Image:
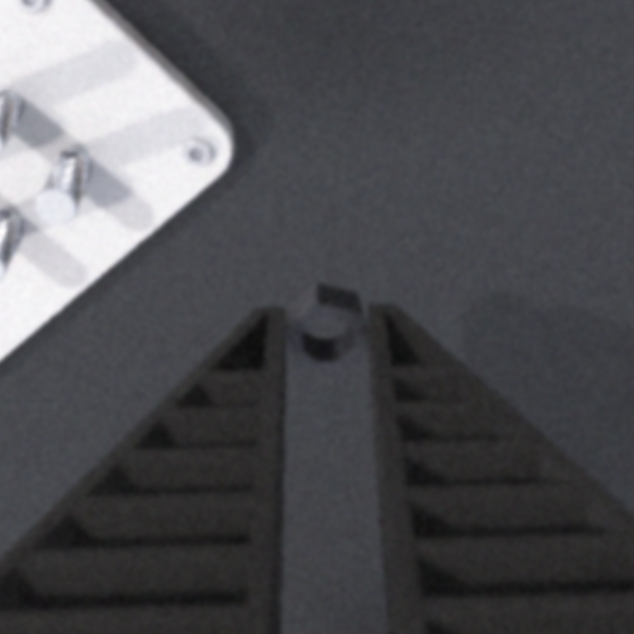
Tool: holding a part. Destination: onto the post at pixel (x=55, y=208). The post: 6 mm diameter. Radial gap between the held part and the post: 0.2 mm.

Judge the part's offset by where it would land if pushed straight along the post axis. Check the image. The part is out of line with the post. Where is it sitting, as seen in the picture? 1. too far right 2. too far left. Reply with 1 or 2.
1
